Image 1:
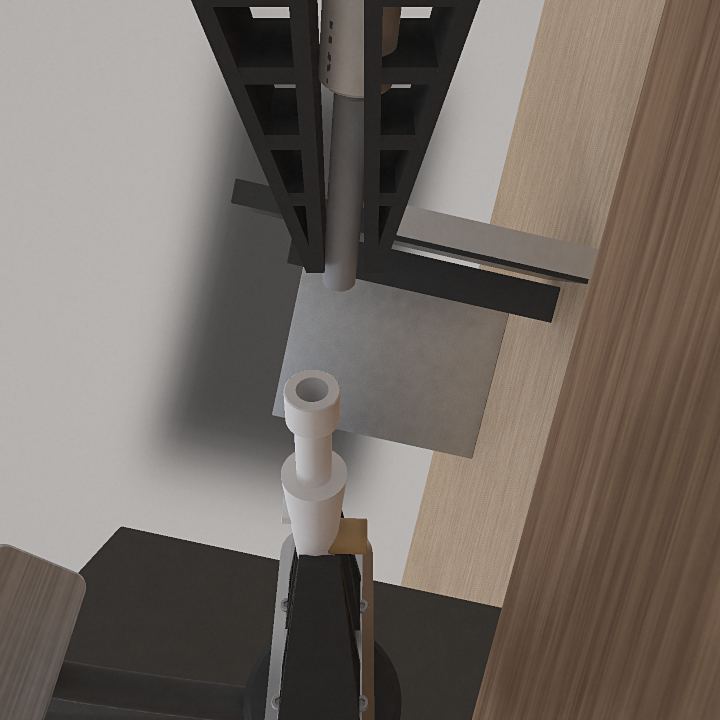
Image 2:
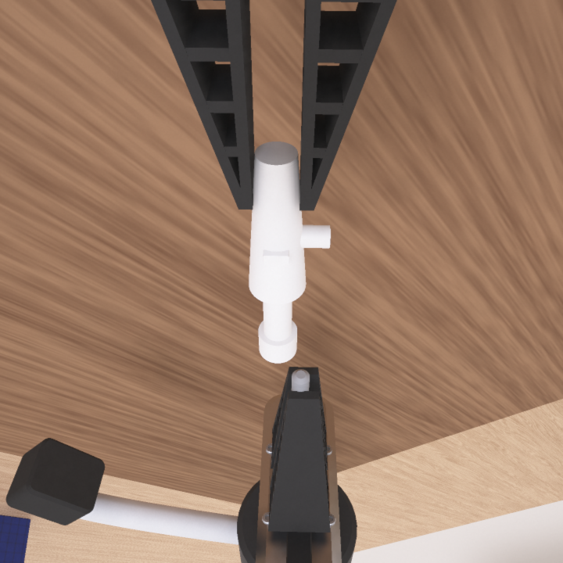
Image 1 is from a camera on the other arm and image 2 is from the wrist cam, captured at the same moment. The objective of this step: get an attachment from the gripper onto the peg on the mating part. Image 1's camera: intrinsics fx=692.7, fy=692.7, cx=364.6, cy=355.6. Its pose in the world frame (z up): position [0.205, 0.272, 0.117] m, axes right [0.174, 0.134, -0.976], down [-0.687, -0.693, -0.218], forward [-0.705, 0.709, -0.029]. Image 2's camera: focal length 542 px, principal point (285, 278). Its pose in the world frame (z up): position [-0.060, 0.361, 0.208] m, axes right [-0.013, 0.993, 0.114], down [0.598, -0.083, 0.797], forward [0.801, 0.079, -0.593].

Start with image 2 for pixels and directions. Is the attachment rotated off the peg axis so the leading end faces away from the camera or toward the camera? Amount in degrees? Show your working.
If it were straight, the attachment would be seen about 34° from end-on
It's seen about 37° from end-on
Its back end leans 37 - 34 = 3° away from the camera, so its leading end points toward the camera
Final answer: 3 degrees toward

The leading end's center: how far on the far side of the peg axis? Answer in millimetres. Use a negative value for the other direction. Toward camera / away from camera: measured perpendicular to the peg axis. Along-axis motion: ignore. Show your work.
Image 2: leading end at (277, 348), peg at (300, 374)
Image 1: leading end at (312, 389), peg at (338, 286)
Let g be the gap along the axis, d the offset away from image 2's camera, and s the offset to the right in image 2
s ≈ -8.0 mm
In image 2 it looks 7.9 mm out along the axis: 0.52 g + 0.85 d + 0.03 s = 7.9
In image 1 it looks 22.2 mm out along the axis: 0.77 g - 0.02 d - 0.63 s = 22.2
Solving: g = 22.2 mm, d = -4.0 mm
Final answer: -4.0

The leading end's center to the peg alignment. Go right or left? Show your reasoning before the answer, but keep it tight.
Leading end at (277, 348), peg at (300, 374)
Gap along the axis ≈ 22.1 mm
Pushed straight on, it lands at (278, 383)
Its miss has a component of 22.3 px left
Scale that way ≈ 2.8 px/mm
Offset = 22.3 / 2.8 = 8.0 mm
Final answer: right
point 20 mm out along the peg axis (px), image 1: (332, 357)
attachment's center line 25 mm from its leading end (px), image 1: (313, 459)
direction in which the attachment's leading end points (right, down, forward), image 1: [0.04, -0.71, -0.71]
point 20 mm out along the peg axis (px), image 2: (302, 342)
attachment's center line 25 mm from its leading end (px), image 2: (277, 296)
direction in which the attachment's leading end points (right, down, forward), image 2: [0.00, 0.70, 0.71]
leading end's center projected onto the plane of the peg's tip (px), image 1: (316, 311)

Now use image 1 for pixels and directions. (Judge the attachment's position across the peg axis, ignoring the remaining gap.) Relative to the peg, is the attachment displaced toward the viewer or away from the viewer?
Toward the viewer

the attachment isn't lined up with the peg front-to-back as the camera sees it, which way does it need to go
back, away from the camera
